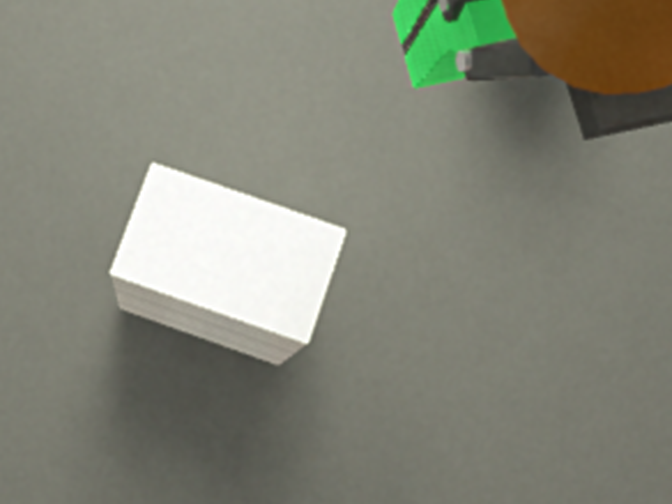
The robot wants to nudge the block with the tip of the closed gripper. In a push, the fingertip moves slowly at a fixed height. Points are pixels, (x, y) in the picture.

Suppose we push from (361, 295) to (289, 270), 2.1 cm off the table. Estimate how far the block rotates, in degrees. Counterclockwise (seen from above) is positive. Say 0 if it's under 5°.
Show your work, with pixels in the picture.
In the picture, it goes mostly left.
The center of mass is at (221, 273). Projected to the push's height, it's at (218, 279).
The push's line passes above the center of mass.
Pushing left, above the center of mass, turns it counterclockwise.
Answer: 21
